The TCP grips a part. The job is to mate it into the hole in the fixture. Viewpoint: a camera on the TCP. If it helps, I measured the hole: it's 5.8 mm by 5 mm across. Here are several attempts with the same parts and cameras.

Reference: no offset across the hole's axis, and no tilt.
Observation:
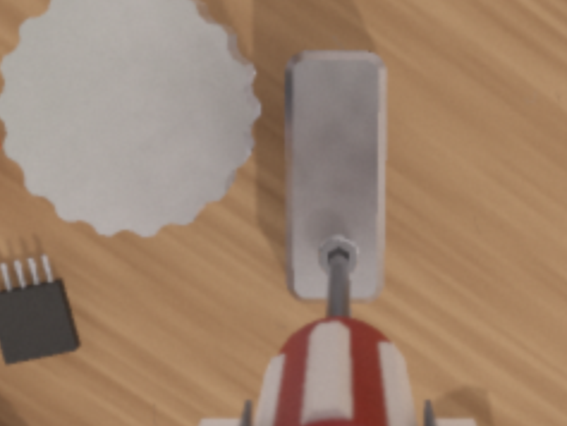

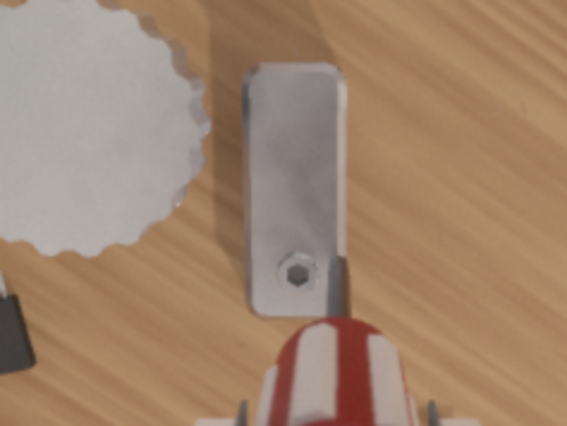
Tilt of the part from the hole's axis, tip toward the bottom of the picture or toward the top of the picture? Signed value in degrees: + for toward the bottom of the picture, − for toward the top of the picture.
0
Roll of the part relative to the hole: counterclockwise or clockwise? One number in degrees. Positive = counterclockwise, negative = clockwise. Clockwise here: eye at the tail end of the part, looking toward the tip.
11
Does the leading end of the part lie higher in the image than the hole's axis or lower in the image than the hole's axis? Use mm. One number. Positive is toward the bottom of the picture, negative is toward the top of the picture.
-2.5
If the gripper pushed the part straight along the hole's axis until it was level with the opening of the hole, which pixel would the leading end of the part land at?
[338, 264]

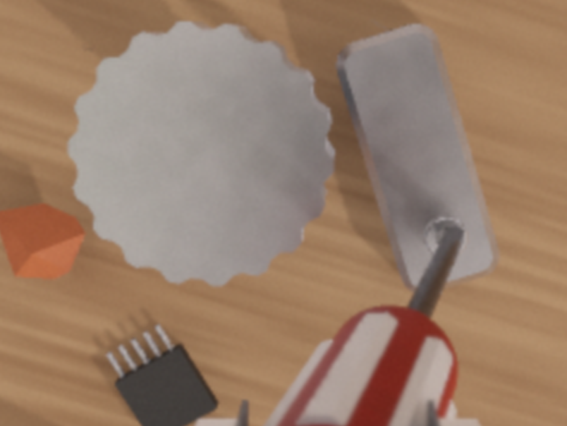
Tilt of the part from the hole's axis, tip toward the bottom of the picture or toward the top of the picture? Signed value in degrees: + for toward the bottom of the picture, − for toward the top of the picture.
-4
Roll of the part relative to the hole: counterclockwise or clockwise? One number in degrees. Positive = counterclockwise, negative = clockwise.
-20
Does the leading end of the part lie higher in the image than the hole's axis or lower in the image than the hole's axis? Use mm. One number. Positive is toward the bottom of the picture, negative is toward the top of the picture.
-1.0
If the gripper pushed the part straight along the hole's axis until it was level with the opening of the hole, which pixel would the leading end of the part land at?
[454, 234]

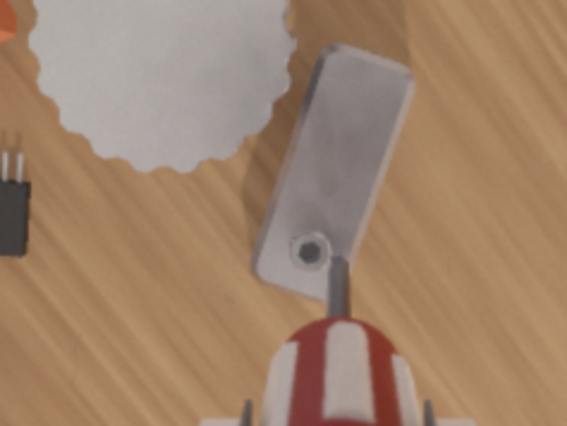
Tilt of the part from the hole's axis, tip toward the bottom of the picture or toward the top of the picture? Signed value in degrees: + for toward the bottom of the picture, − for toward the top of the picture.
0
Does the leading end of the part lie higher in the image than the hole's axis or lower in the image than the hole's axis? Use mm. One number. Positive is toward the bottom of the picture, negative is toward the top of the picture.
1.8
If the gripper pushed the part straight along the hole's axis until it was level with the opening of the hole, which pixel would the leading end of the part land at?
[338, 260]

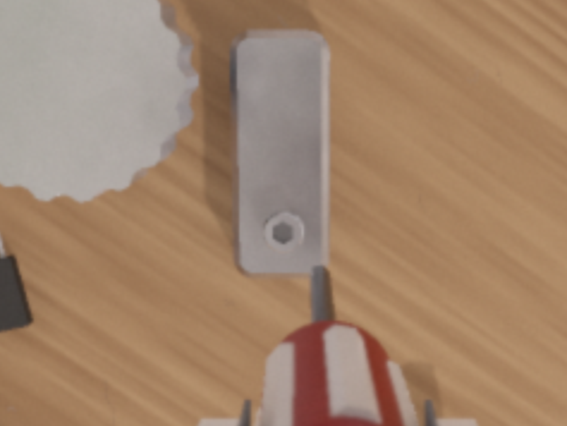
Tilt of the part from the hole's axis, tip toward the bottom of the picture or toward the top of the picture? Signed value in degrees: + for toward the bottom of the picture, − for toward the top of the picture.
0
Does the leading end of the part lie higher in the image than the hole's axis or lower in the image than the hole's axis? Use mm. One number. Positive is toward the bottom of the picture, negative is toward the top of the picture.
7.4
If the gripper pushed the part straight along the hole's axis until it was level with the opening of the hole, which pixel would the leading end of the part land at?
[320, 262]

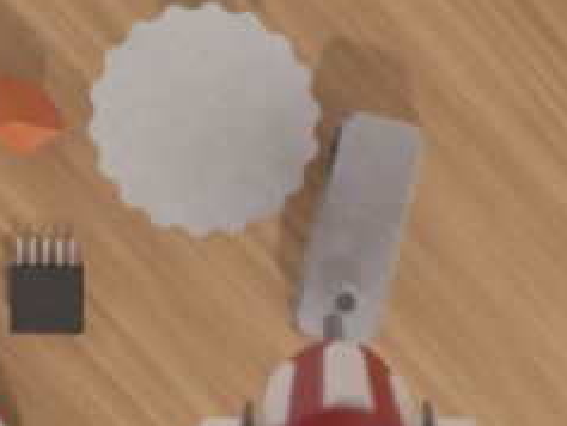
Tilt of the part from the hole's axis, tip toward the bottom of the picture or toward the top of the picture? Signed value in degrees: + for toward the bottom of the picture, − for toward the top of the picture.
2
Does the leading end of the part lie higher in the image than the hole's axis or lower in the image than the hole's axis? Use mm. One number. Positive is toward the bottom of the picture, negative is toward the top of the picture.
0.3
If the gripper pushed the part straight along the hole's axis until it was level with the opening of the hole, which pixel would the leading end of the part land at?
[330, 303]

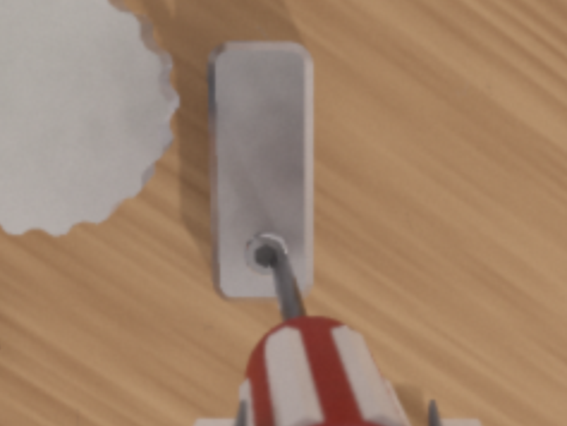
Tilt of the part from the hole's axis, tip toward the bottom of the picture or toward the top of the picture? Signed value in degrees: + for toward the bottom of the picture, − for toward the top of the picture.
0
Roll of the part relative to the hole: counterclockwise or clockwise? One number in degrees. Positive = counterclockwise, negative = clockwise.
22
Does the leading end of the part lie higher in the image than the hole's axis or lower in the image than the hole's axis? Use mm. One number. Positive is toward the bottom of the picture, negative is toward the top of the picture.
1.3
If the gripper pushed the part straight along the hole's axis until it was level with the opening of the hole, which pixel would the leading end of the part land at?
[279, 261]

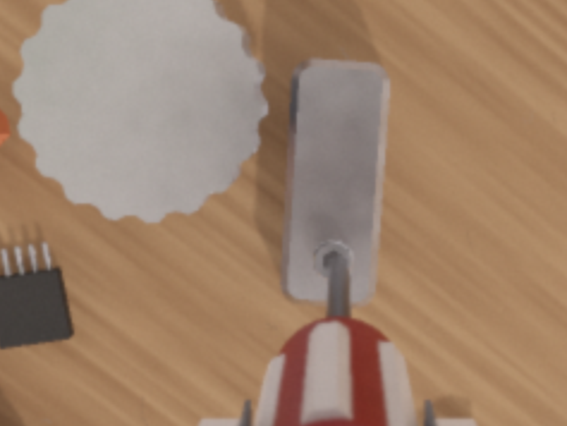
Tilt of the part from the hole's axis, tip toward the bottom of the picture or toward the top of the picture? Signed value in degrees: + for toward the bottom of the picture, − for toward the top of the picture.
-2
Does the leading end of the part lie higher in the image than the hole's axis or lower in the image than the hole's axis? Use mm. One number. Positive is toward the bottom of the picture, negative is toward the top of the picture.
-1.7
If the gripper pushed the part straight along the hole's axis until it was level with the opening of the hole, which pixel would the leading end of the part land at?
[338, 254]
